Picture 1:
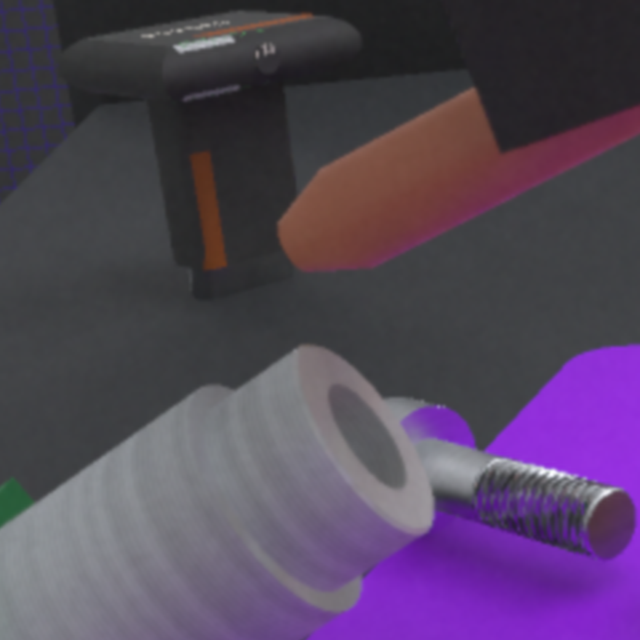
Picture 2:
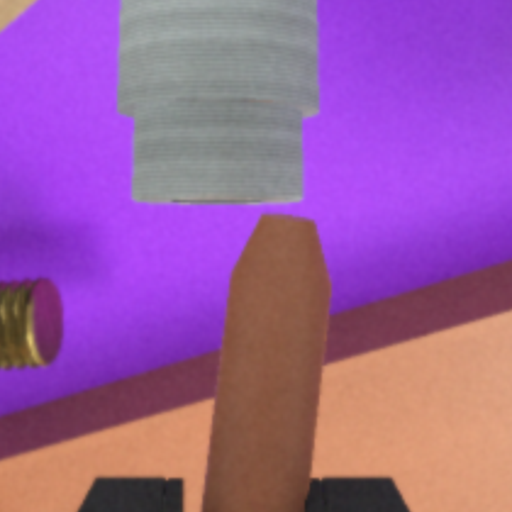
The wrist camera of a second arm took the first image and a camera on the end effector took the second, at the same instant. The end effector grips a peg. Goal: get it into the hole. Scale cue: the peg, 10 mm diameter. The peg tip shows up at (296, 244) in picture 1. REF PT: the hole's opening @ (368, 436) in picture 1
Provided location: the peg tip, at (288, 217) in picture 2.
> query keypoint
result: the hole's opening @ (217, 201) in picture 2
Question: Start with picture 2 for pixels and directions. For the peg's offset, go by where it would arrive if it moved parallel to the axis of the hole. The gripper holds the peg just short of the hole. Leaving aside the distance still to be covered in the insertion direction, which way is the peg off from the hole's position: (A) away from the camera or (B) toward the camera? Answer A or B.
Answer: B
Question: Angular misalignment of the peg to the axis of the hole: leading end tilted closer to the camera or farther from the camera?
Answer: closer
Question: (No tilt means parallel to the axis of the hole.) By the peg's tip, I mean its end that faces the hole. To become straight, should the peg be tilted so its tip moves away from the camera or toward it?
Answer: It should be tilted so its tip moves away from the camera.
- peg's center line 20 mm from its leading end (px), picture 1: (479, 149)
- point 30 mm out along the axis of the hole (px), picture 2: (215, 485)
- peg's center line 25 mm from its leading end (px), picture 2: (256, 484)
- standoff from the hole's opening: 2.3 mm
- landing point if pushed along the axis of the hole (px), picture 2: (288, 193)
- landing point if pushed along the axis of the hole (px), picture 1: (277, 258)
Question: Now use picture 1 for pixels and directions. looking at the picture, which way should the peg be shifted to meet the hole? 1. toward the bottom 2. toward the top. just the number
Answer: 1
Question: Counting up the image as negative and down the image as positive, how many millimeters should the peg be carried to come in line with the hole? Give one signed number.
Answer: +17.7 mm
